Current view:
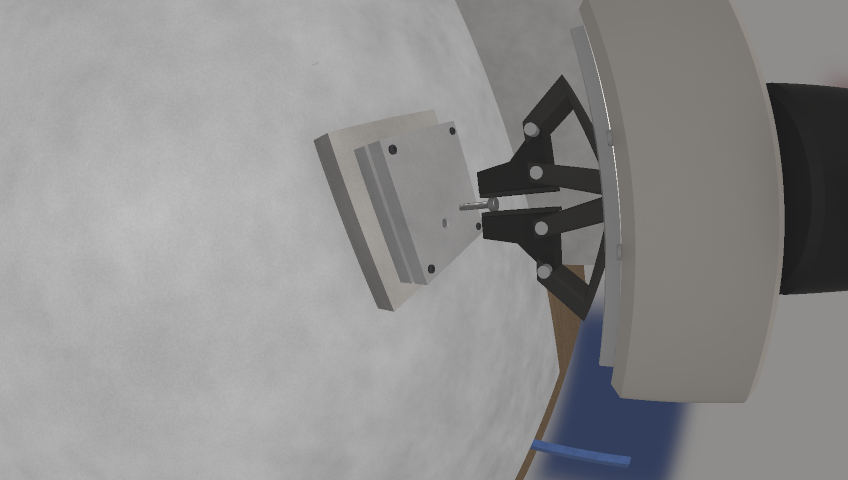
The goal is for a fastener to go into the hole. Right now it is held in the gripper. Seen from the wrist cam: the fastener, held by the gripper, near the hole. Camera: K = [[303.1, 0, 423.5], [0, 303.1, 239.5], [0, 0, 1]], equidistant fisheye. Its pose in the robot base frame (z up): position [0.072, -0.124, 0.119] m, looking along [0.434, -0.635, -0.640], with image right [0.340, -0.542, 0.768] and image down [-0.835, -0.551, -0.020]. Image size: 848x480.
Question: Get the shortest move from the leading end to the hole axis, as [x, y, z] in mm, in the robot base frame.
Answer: [5.0, -16.6, 0.0]
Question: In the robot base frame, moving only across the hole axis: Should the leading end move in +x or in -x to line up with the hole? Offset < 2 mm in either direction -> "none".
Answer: +x
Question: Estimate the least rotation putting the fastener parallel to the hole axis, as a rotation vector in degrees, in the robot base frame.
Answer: [-2, -2, 0]
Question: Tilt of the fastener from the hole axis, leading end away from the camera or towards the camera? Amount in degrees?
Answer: towards, 3°
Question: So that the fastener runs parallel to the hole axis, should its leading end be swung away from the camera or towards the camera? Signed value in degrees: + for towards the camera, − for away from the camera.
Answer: -3
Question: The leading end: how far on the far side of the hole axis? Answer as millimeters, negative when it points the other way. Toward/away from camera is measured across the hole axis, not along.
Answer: -16
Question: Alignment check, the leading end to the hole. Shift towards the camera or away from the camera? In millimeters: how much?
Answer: away, 16 mm
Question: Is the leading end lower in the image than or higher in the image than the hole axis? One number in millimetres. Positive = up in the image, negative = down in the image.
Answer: 7
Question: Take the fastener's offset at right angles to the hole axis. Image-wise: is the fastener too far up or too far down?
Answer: Too far up
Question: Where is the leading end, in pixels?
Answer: [460, 207]
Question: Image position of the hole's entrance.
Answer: [445, 223]
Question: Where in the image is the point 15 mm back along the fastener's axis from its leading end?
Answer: [492, 204]
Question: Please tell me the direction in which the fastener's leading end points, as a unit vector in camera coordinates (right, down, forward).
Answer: [-0.80, 0.03, 0.60]
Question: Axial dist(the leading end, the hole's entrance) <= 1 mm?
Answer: no
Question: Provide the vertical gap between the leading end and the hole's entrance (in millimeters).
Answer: 20 mm
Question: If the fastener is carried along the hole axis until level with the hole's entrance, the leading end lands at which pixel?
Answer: [424, 211]
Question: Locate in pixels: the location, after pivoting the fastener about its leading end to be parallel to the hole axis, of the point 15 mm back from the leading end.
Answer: [492, 204]
